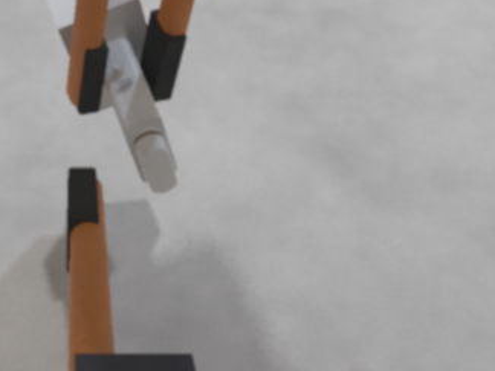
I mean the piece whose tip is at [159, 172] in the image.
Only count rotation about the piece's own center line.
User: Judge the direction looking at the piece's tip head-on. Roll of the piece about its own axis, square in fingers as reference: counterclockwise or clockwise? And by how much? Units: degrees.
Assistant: counterclockwise, 21°

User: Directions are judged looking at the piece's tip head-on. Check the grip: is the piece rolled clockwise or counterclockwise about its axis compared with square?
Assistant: counterclockwise
